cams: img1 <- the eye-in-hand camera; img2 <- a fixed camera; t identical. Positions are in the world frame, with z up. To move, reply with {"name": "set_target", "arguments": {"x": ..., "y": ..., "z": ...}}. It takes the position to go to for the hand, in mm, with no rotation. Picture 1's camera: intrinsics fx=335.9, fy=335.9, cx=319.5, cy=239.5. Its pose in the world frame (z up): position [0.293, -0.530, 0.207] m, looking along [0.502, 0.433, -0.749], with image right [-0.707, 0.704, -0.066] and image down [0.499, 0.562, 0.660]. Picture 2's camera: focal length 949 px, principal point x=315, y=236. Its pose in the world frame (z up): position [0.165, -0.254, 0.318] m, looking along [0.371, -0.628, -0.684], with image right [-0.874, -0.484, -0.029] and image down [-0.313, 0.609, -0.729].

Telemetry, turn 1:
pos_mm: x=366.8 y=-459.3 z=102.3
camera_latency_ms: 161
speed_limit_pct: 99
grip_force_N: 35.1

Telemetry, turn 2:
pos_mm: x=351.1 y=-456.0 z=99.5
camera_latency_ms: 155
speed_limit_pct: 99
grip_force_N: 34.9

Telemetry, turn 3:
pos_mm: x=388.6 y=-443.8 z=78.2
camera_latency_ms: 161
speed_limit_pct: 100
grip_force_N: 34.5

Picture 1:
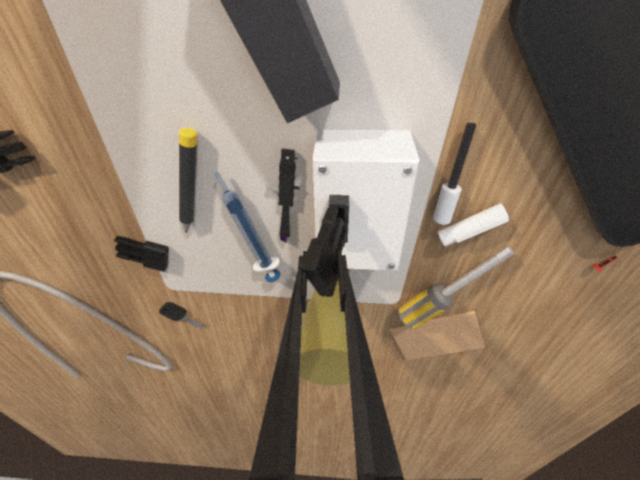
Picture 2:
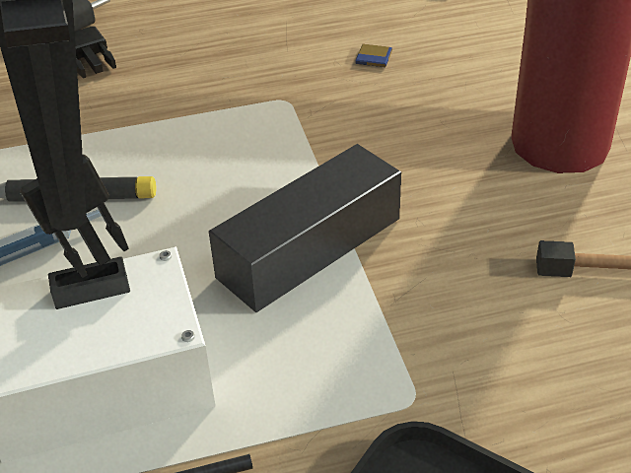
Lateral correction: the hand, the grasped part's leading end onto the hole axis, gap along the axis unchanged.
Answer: {"name": "set_target", "arguments": {"x": 393.7, "y": -438.2, "z": 78.2}}
